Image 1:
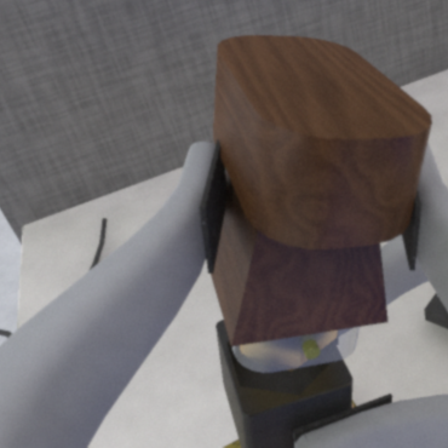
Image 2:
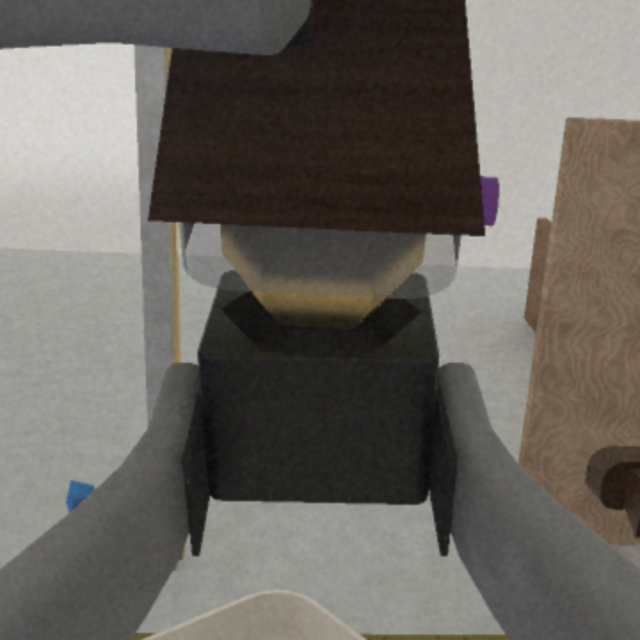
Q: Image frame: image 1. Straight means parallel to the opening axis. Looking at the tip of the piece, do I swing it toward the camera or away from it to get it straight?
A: Away
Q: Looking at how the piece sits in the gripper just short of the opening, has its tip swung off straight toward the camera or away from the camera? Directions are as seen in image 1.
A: Its tip has swung 4° toward the camera.
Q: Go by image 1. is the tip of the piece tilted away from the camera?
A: no
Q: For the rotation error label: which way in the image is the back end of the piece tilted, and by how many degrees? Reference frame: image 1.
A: Right, 8°
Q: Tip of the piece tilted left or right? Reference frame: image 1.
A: Left
